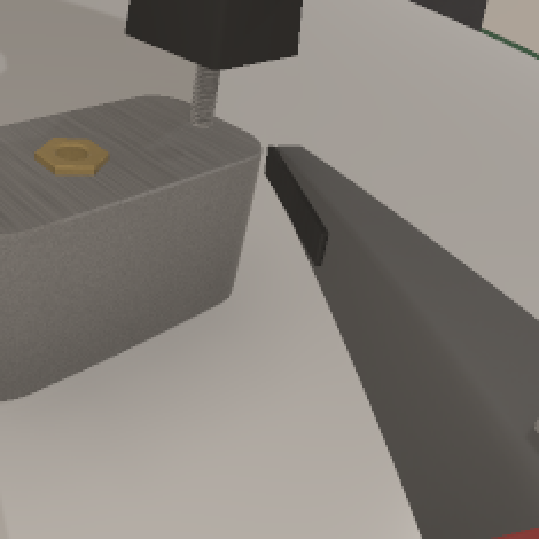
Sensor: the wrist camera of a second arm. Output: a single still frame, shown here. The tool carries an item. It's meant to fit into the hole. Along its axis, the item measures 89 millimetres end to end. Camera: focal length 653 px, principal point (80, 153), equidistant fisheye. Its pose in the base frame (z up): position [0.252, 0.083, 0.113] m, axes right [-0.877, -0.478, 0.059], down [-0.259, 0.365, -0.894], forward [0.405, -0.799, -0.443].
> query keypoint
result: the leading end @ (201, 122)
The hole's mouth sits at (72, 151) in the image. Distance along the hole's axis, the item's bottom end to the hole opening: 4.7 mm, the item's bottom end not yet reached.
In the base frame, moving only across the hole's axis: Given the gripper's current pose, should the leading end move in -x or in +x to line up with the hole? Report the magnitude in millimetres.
+x, 22.1 mm
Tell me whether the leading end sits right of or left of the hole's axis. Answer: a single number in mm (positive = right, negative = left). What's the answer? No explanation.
29.1
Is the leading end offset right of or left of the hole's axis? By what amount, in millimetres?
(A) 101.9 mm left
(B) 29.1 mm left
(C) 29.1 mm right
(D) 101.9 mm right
C
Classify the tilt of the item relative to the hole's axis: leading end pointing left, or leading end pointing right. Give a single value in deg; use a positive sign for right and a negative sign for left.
0
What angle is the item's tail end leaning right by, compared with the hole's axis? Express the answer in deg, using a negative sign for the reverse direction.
0
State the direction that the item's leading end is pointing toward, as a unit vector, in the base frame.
[0.00, 0.00, -1.00]
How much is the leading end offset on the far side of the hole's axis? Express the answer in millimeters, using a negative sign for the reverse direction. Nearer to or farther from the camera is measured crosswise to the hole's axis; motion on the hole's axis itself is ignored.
13.7
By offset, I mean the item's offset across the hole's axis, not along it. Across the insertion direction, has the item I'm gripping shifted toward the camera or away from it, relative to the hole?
It has shifted away from the camera.
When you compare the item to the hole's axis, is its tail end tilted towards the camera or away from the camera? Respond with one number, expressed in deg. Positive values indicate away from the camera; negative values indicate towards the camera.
0
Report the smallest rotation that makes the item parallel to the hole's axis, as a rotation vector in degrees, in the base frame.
[0, 0, 0]
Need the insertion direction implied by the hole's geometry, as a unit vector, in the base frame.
[0.00, 0.00, -1.00]
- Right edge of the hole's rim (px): (88, 153)
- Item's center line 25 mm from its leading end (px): (214, 22)
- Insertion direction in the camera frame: [-0.06, 0.89, 0.44]
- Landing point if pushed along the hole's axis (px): (198, 140)
